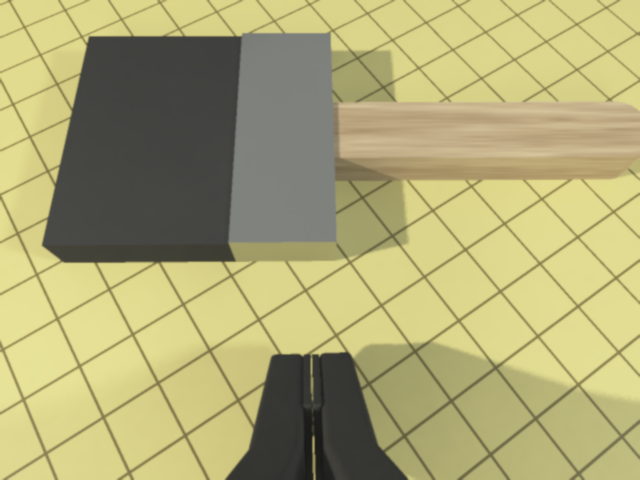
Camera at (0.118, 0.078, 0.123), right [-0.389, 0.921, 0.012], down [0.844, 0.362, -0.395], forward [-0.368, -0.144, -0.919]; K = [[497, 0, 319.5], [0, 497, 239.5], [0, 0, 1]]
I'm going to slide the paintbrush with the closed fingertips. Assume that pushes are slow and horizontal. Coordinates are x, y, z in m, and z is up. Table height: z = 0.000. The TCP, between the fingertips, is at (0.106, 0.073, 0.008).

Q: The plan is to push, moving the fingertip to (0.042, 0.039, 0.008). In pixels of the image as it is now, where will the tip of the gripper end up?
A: (291, 123)

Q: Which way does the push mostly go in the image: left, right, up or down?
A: up

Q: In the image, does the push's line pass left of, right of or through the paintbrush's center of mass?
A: Through it

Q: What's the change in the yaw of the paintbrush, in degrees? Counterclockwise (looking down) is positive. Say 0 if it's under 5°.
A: 0
